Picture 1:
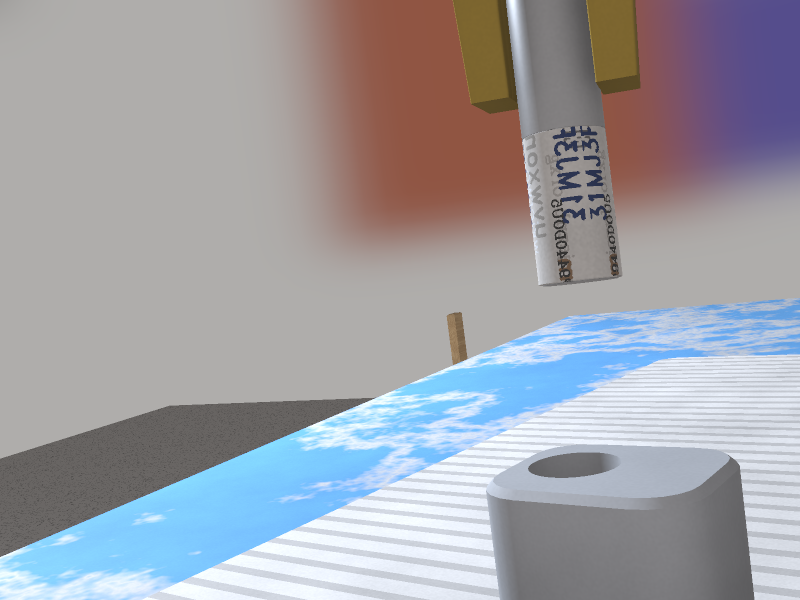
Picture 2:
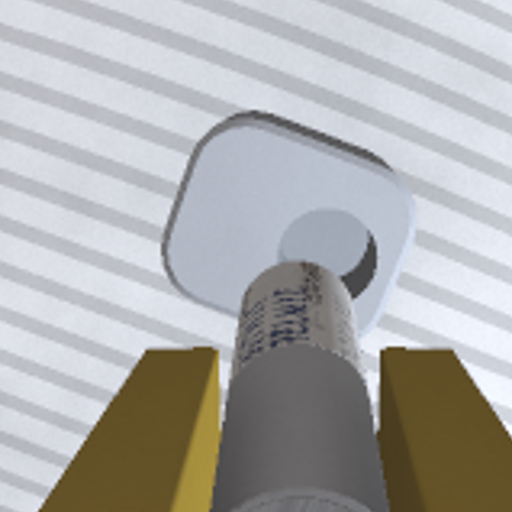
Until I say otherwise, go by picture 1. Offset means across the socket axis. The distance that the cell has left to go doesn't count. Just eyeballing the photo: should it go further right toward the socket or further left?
It should go further left.

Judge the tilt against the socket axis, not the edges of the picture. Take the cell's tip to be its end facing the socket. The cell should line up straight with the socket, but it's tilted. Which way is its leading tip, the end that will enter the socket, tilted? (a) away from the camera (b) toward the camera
b

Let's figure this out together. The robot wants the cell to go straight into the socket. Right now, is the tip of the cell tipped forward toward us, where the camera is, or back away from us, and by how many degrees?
Forward toward us, 5 degrees.
